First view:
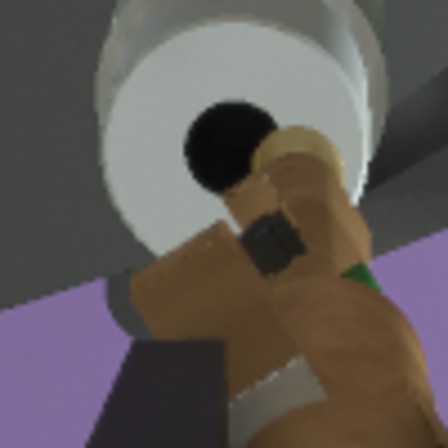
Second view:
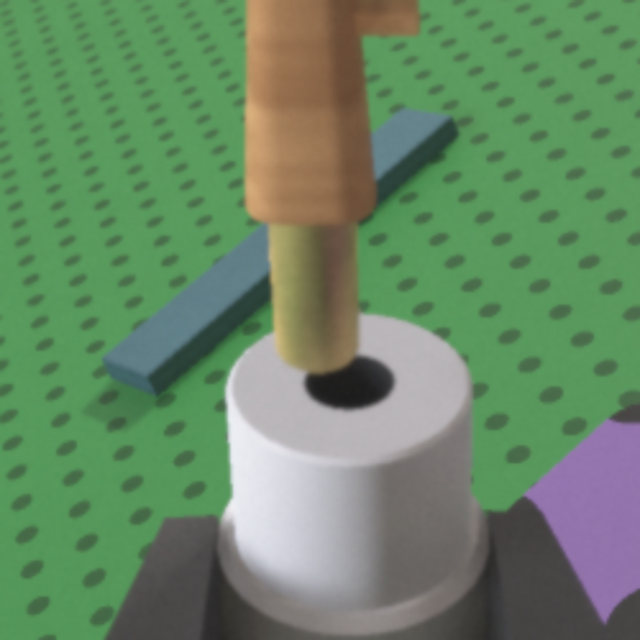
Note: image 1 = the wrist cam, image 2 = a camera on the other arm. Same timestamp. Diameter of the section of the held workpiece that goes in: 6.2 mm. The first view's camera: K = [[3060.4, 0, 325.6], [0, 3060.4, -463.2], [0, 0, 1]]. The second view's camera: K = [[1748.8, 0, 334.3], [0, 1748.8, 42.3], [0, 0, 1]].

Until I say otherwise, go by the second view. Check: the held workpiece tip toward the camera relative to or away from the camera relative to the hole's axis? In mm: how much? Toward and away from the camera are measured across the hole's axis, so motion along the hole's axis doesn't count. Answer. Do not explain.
toward, 4 mm
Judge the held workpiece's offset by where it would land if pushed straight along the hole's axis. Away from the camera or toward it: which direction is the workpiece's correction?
Away from the camera.
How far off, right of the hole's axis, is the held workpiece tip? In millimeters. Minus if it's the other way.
-2
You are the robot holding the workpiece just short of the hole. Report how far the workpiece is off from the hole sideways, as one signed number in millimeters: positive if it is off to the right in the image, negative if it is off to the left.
-2 mm
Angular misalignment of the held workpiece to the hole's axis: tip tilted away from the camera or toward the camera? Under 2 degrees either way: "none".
away
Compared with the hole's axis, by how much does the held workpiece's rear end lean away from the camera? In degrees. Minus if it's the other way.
-3
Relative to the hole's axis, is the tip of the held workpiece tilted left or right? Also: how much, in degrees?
0 degrees
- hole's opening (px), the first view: (234, 149)
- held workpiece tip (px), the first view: (296, 169)
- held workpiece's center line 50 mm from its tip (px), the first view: (326, 421)
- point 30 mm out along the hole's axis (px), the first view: (216, 288)
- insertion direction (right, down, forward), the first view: [0.01, -0.08, 1.00]
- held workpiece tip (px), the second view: (317, 346)
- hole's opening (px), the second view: (349, 381)
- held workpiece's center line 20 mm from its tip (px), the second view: (307, 112)
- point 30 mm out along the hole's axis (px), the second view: (340, 28)
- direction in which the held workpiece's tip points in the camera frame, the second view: [0.03, 0.87, 0.48]
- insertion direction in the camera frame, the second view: [0.02, 0.90, 0.44]
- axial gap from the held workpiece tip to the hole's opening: 6 mm
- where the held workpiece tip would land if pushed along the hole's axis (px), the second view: (320, 414)
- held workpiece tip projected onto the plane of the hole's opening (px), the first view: (298, 144)
